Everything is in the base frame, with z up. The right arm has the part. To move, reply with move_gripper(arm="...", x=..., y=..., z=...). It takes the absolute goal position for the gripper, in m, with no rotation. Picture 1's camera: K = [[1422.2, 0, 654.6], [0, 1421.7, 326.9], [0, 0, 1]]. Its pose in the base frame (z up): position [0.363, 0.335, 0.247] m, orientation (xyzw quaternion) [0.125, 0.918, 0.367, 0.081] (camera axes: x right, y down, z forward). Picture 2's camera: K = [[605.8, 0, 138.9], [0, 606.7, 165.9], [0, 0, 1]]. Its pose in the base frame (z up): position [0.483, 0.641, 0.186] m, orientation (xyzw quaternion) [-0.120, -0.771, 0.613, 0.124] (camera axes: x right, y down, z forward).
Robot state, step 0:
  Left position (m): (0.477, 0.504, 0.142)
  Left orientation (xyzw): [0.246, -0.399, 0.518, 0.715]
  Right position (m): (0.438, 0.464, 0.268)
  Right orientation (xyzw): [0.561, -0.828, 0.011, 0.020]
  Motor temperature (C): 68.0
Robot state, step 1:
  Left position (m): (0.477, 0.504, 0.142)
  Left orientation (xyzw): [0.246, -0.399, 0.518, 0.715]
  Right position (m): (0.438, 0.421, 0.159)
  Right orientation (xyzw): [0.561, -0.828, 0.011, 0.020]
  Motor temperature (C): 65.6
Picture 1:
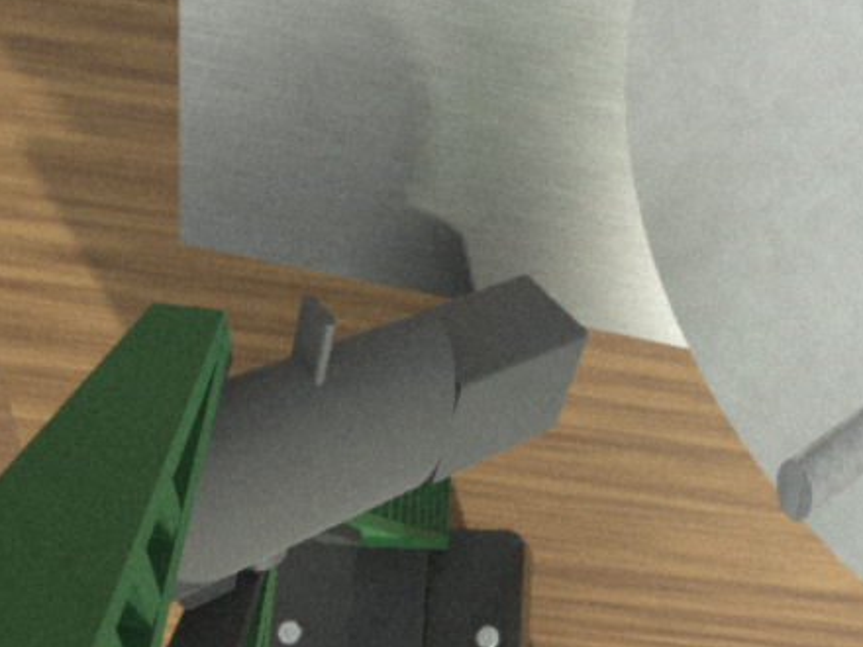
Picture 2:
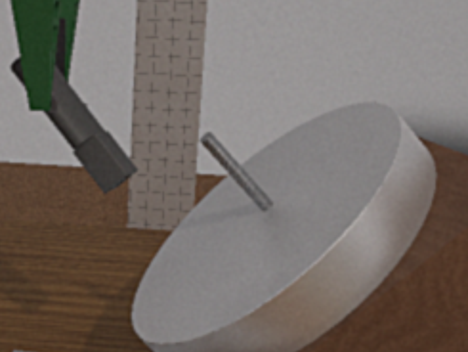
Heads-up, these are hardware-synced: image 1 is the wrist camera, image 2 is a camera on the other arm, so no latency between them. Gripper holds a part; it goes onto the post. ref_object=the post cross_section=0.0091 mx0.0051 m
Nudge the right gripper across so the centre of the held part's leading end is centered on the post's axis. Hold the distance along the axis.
move_gripper(arm="right", x=0.416, y=0.429, z=0.182)
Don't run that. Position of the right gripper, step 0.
(0.438, 0.464, 0.268)
